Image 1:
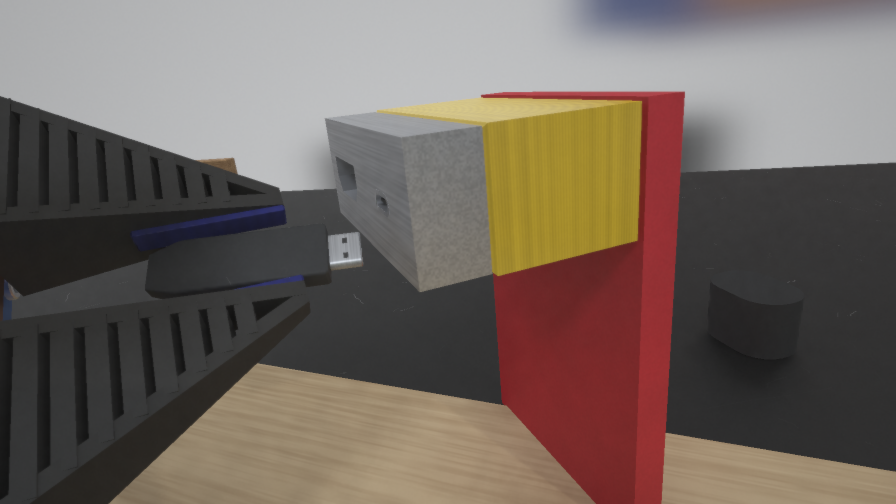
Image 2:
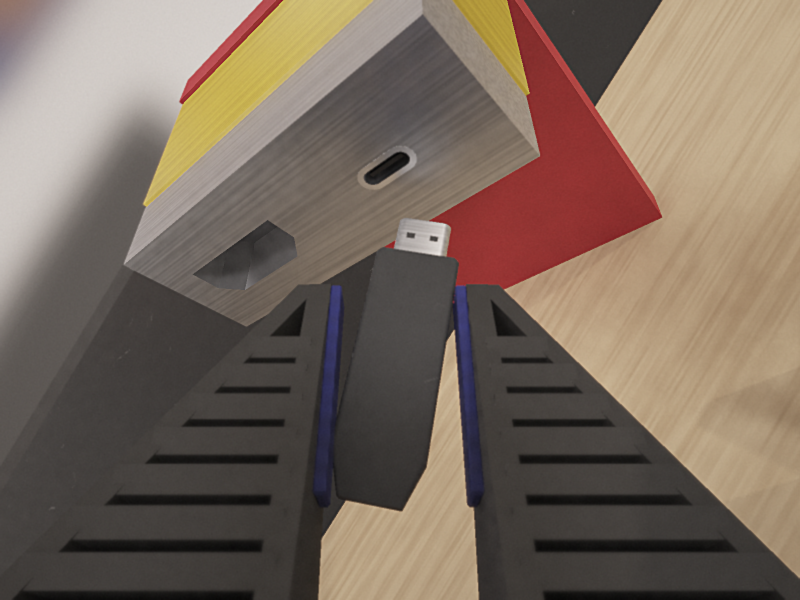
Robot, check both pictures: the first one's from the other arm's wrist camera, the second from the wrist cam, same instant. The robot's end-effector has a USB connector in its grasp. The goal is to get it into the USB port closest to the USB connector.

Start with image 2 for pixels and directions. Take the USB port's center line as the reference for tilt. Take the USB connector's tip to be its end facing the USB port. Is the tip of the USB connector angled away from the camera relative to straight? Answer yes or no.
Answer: no

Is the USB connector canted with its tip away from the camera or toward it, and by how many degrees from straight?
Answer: Tip toward the camera, 8°

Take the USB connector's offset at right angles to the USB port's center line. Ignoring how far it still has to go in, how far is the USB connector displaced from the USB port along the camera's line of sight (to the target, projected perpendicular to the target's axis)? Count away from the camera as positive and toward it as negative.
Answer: +6.6 mm

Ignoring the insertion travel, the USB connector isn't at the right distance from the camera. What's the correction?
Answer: Bring it closer to the camera.

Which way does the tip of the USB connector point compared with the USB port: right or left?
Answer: Right

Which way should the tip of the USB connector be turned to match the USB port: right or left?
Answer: Left

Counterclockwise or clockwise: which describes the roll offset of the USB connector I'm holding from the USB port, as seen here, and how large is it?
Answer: Clockwise, 41°.

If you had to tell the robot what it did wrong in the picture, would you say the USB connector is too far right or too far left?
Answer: I'd say it's too far right.

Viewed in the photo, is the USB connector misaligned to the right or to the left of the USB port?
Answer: Right

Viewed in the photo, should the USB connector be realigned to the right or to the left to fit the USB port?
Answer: Left
